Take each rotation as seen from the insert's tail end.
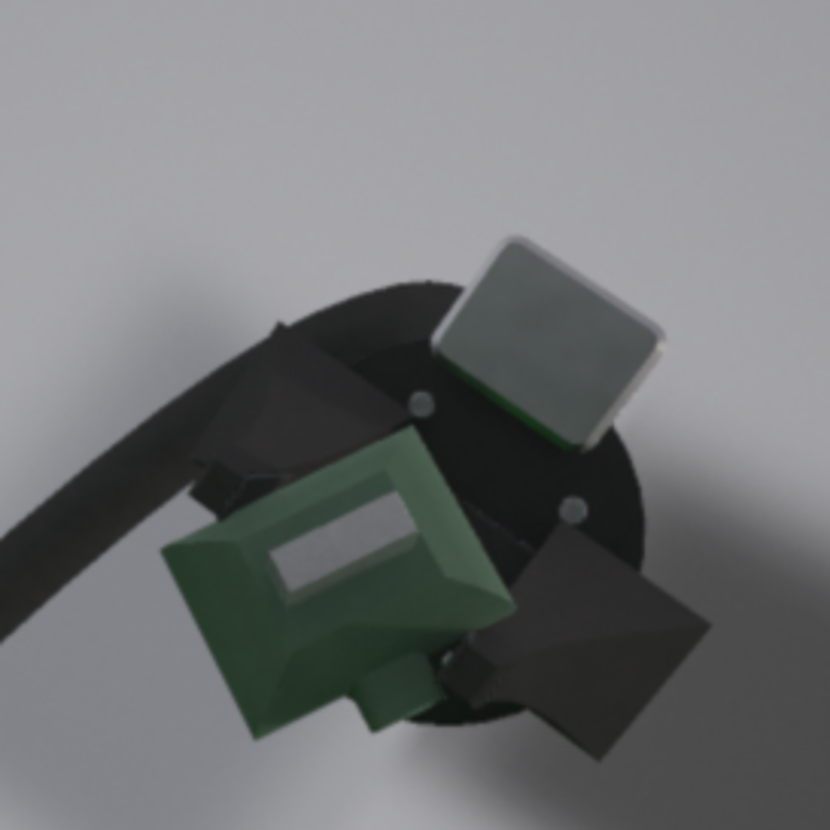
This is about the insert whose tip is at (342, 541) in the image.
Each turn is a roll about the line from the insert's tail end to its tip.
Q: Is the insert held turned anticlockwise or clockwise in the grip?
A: anticlockwise

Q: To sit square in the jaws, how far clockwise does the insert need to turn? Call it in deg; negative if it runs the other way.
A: 25
